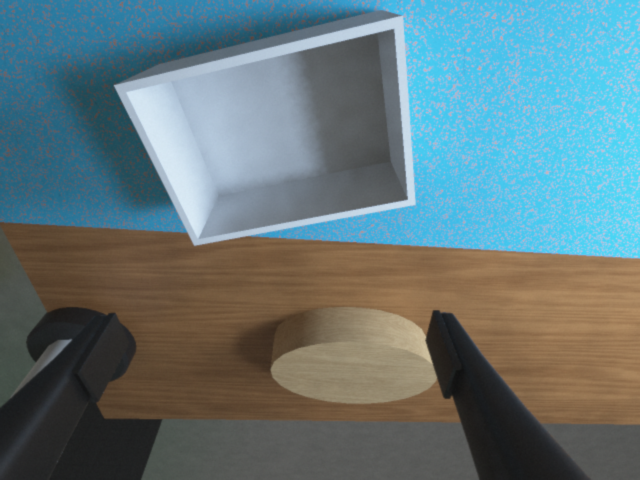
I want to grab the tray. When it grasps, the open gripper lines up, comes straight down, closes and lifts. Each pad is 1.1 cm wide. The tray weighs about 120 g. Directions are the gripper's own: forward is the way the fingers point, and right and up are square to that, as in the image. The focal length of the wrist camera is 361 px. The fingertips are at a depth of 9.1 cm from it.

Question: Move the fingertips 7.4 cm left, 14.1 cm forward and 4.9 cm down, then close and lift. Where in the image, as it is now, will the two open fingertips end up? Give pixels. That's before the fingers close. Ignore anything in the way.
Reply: [127, 213] and [246, 212]

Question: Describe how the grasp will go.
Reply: A finger hits the tray on the way in.

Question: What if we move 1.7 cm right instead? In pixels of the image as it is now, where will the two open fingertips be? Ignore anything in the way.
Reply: [190, 327] and [494, 324]

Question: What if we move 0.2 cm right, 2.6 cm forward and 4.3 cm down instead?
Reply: [192, 353] and [395, 351]

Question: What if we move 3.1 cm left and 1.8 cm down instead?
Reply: [31, 371] and [308, 369]

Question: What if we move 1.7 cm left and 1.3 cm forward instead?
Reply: [82, 291] and [355, 290]

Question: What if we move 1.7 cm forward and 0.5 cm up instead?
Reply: [143, 268] and [416, 266]

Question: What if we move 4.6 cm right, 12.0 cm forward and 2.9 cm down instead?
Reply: [311, 201] and [444, 200]

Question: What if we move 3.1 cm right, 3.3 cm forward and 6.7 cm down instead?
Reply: [275, 374] and [451, 372]

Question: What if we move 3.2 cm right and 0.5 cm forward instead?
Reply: [252, 312] and [542, 309]
